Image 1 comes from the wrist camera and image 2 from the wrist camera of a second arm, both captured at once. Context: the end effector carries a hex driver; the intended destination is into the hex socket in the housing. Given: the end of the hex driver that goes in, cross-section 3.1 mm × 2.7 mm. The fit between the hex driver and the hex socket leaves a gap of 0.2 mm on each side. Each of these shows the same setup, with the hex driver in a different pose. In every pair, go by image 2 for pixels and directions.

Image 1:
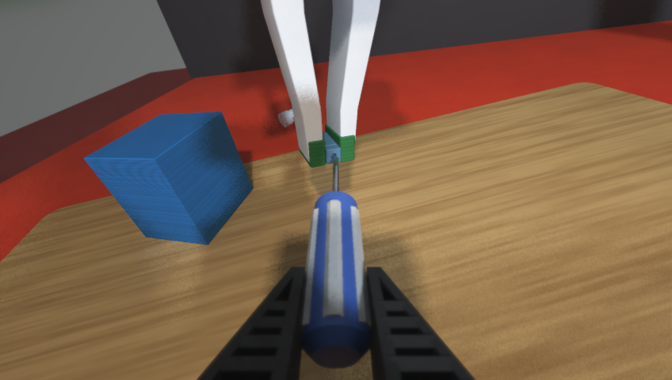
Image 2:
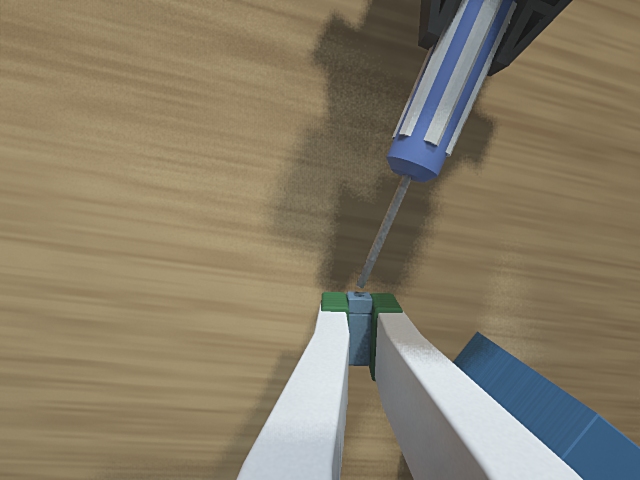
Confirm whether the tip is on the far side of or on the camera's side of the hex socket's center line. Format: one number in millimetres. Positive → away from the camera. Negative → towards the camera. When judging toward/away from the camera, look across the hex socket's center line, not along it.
-0.1
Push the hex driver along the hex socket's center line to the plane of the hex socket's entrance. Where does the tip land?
[359, 295]
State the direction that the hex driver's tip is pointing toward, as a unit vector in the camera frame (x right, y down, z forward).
[-0.37, 0.92, 0.13]

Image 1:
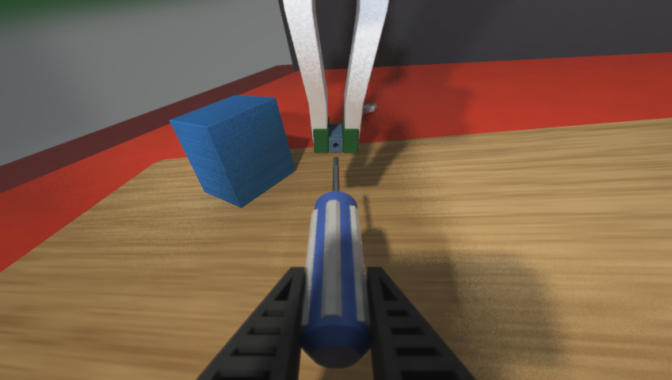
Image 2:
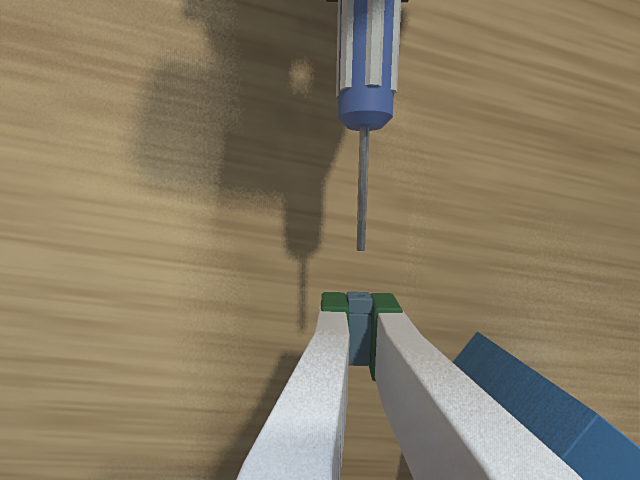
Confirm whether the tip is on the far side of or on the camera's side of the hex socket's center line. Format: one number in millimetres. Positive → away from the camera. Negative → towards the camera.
0.0
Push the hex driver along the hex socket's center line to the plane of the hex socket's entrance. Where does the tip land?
[359, 295]
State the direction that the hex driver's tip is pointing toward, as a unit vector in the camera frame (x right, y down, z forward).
[-0.02, 0.99, 0.13]

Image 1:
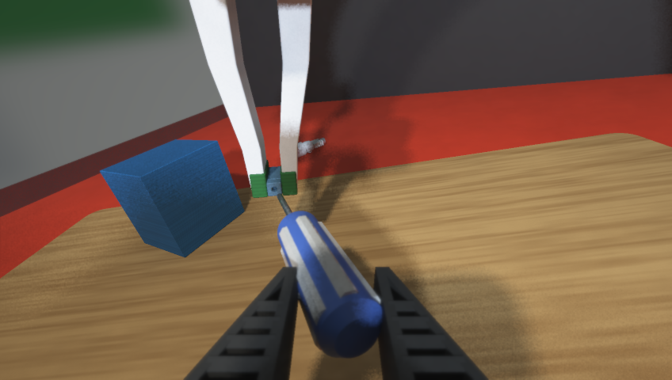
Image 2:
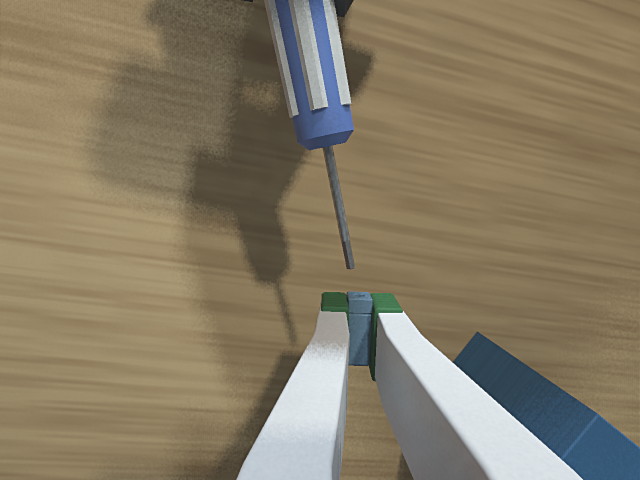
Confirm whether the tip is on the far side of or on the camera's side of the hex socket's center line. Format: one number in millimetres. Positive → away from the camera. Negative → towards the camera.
-1.5
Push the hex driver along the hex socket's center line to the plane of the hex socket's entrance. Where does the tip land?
[350, 295]
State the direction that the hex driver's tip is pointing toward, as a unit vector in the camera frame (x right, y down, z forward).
[0.20, 0.94, 0.26]

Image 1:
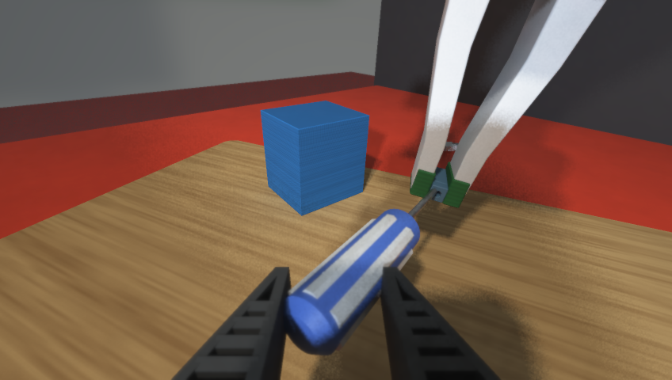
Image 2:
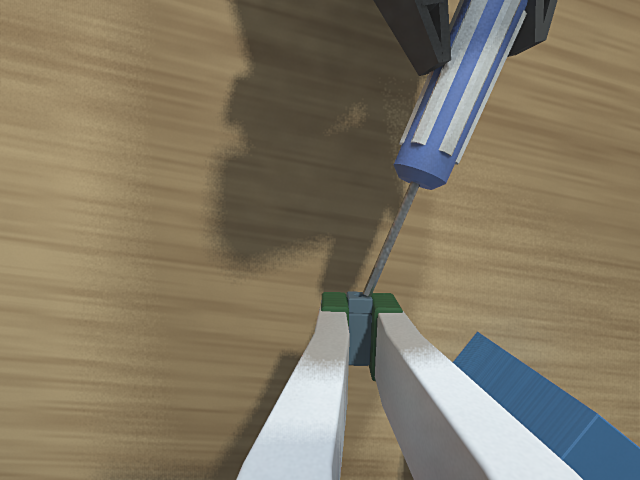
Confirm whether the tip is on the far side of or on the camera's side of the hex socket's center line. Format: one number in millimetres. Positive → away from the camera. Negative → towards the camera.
-1.4
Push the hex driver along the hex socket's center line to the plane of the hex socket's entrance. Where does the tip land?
[366, 296]
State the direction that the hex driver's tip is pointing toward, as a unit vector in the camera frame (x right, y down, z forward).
[-0.37, 0.92, 0.14]
